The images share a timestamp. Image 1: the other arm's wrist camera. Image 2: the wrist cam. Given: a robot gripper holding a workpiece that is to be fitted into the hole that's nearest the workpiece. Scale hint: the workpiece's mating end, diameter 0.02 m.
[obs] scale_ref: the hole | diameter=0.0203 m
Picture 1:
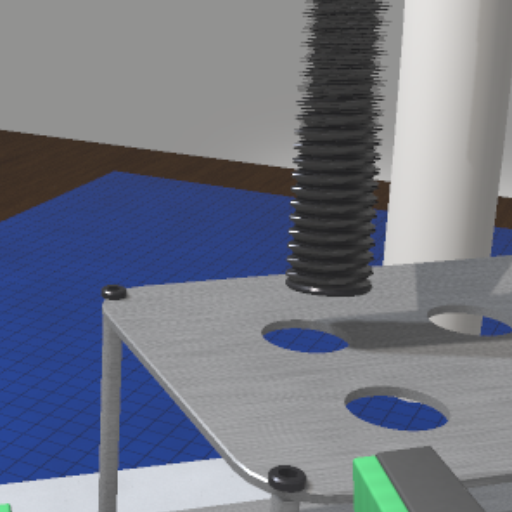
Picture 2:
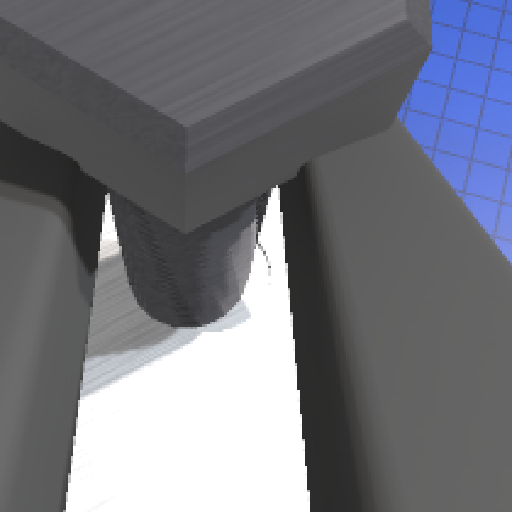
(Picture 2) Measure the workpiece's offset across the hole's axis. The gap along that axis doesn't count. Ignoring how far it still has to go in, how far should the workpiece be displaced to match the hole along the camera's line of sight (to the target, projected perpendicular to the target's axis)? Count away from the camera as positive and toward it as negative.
+3 mm
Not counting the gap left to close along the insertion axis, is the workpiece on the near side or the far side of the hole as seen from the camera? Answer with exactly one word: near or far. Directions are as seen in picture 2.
near
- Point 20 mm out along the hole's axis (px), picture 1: (313, 253)
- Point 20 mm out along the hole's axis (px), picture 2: (212, 231)
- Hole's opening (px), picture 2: (211, 273)
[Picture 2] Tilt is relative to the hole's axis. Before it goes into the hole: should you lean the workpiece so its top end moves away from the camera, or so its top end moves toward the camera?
away
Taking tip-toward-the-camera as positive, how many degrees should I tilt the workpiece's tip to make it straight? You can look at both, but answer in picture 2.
7 degrees
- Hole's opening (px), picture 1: (305, 335)
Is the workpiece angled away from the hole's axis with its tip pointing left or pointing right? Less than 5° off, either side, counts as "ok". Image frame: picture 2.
ok
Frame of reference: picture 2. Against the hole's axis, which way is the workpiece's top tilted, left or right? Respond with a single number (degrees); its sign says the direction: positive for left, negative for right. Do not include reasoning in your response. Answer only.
-1
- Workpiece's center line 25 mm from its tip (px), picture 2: (188, 231)
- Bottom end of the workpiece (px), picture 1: (327, 288)
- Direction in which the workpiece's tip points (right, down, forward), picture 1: [-0.01, 0.98, 0.19]
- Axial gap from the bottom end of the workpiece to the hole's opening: 1.1 cm
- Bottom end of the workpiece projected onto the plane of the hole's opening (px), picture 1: (323, 332)
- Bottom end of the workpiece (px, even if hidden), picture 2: (187, 268)
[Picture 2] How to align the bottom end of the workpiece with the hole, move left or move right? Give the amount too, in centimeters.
0.4 cm right
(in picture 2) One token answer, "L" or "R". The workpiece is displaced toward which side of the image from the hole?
L
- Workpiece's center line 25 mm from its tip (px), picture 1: (334, 179)
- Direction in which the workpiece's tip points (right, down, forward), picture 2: [-0.02, 0.37, 0.93]
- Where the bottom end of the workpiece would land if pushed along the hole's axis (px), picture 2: (188, 290)
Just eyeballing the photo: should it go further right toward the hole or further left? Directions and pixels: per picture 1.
It should go further left.
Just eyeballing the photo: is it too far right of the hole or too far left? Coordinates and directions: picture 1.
It's too far right.
